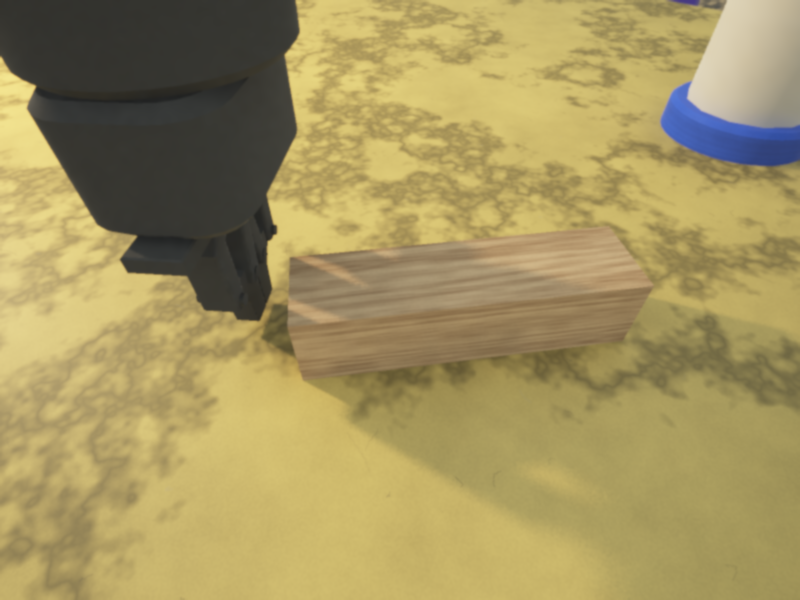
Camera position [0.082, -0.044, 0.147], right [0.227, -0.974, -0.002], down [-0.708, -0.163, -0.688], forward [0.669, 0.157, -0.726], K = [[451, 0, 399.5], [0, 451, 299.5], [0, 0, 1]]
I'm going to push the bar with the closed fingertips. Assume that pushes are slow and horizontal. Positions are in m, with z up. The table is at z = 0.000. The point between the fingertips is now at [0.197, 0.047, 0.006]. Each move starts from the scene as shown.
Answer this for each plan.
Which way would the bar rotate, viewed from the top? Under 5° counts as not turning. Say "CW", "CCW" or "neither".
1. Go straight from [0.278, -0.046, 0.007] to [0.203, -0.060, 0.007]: CW
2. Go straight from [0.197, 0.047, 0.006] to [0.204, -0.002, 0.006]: neither
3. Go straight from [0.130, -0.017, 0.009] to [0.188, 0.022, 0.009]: CW
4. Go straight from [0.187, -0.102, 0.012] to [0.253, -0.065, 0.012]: CCW
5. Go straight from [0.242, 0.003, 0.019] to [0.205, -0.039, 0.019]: CCW
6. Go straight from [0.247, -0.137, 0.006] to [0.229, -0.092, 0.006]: neither
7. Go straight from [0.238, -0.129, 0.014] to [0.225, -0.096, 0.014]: neither
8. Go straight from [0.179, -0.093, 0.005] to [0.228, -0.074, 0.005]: CCW
